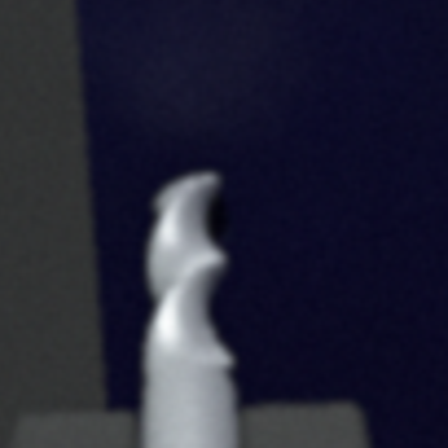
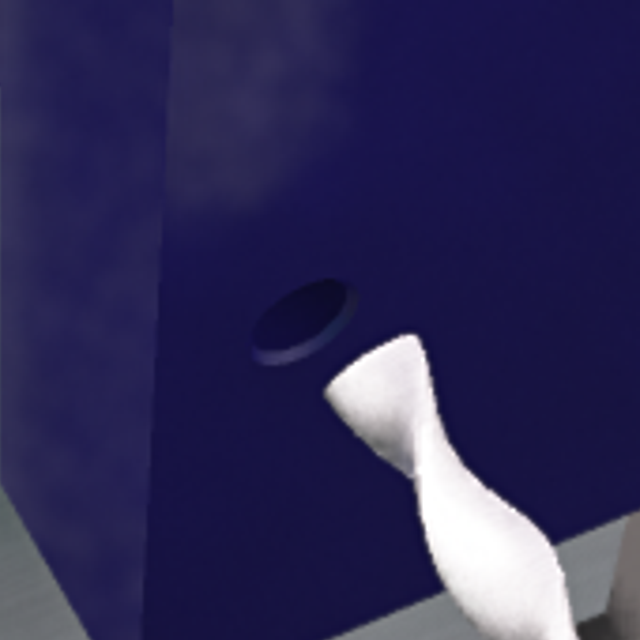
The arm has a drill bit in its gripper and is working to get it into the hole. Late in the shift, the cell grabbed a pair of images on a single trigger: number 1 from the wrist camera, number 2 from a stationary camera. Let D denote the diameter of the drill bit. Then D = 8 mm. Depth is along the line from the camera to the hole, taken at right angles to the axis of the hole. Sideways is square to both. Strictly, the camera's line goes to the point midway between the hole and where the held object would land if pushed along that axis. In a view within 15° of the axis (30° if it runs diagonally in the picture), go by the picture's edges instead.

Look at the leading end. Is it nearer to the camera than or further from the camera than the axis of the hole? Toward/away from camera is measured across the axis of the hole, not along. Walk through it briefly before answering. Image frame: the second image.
The second image: leading end at [370, 366], hole at [303, 322]
The first image: leading end at [187, 194], hole at [195, 221]
Let g be the gap along the axis, d the offset away from the second image's camera, and s the offset to the right in the second image
s ≈ 2.5 mm
In the second image it looks 5.4 mm out along the axis: 0.87 g + 0.5 d = 5.4
In the first image it looks -2.9 mm out along the axis: 0.43 g + 0.83 d - 0.34 s = -2.9
Solving: g = 10.9 mm, d = -8.1 mm
Answer: nearer
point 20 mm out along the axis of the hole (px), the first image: [196, 299]
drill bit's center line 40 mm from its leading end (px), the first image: [189, 380]
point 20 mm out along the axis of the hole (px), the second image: [428, 521]
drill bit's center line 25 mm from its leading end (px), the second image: [537, 628]
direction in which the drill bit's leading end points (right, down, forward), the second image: [-0.44, -0.79, 0.43]
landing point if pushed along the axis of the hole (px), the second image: [301, 258]
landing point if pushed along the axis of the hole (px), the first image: [187, 157]
